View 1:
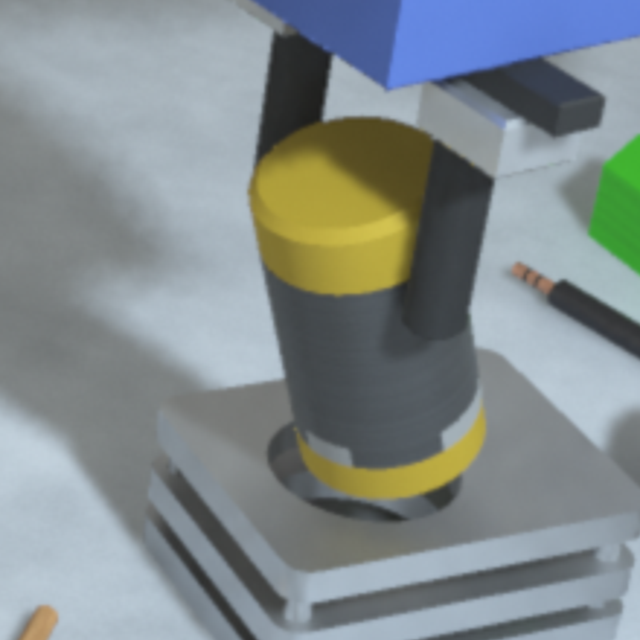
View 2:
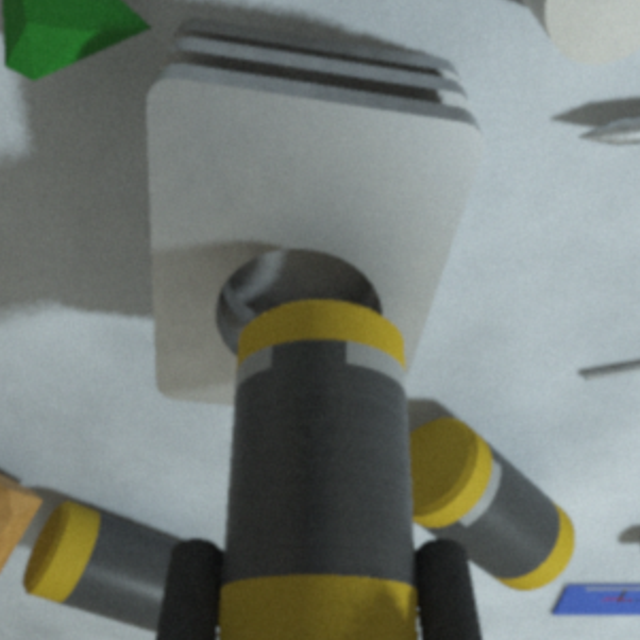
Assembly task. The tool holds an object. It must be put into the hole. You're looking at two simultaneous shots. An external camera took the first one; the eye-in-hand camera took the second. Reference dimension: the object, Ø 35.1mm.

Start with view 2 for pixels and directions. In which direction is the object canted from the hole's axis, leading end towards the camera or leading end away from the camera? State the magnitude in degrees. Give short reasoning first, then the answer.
If it were straight, the object would be seen about 41° from end-on
It's seen about 60° from end-on
Its tail end leans 60 - 41 = 19° away from the camera, so its leading end points towards the camera
=> 19° towards

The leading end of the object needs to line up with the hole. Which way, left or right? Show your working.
Leading end at [321, 339], hole at [299, 320]
Gap along the axis ≈ 8.5 mm
Pushed straight in, it lands at [321, 315]
Its miss has a component of 21.9 px right
Scale that way ≈ 4.46 px/mm
Offset = 21.9 / 4.46 = 4.9 mm
=> Left

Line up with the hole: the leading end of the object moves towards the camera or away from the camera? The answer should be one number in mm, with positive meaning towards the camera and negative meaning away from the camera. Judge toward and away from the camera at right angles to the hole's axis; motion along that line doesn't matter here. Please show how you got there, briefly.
View 2: leading end at [321, 339], hole at [299, 320]
View 1: leading end at [393, 439], hole at [364, 465]
Let g be the gap along the axis, d the offset away from view 2's camera, and s the offset to the right in view 2
s ≈ 4.9 mm
In view 2 it looks 3.9 mm out along the axis: 0.63 g + 0.78 d - 0.02 s = 3.9
In view 1 it looks 5.7 mm out along the axis: 0.84 g - 0.36 d - 0.4 s = 5.7
Solving: g = 8.4 mm, d = -1.7 mm
=> -1.7

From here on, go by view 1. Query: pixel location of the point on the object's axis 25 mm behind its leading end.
[376, 343]

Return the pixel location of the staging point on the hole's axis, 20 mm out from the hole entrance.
[379, 377]

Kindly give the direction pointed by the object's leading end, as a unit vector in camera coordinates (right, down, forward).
[0.23, 0.74, 0.63]

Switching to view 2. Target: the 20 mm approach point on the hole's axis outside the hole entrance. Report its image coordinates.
[297, 382]

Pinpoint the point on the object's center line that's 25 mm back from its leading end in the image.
[320, 449]

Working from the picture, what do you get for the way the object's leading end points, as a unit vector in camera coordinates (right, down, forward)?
[0.01, -0.91, 0.42]

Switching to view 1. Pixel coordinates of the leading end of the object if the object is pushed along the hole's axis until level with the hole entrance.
[386, 476]
